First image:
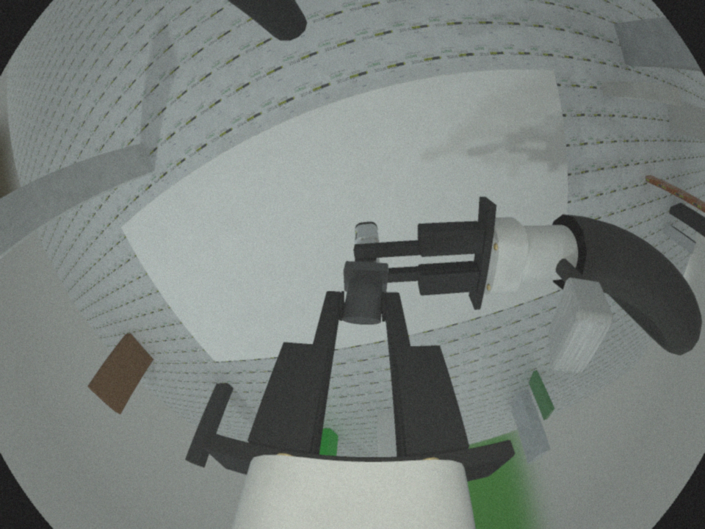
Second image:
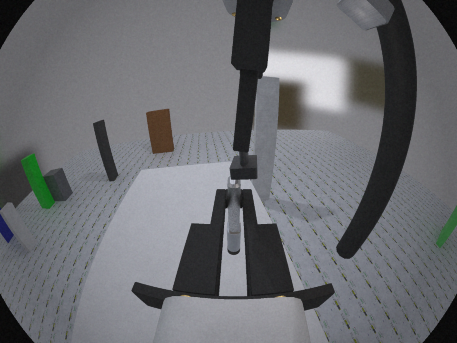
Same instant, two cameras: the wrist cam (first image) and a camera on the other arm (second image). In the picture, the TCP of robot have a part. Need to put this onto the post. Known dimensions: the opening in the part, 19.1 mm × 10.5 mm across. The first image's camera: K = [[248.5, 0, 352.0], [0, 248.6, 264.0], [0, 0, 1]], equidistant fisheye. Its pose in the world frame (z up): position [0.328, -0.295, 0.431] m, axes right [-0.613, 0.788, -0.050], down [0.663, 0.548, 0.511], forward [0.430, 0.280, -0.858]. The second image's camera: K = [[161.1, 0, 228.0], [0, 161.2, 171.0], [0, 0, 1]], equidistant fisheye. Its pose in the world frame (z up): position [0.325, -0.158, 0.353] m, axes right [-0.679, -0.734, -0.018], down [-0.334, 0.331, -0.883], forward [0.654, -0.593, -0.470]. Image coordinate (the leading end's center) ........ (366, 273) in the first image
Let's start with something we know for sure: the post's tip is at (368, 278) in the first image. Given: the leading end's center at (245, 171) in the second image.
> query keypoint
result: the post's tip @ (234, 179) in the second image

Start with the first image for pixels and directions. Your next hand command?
Swing the part's back end 5° to the right and 6° toward the viewer, pivoting on its leading end. Turn it 7° anticlockwise, as seen from its back end. Move the part 1 mm to the right and 8 mm away from the viewer. Then guide it straight on.
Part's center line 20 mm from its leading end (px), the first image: (364, 294)
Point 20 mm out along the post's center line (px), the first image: (368, 296)
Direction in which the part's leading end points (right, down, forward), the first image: [0.11, -0.59, 0.80]
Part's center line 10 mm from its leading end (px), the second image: (244, 159)
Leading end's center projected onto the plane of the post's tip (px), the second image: (244, 178)
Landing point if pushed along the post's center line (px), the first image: (366, 268)
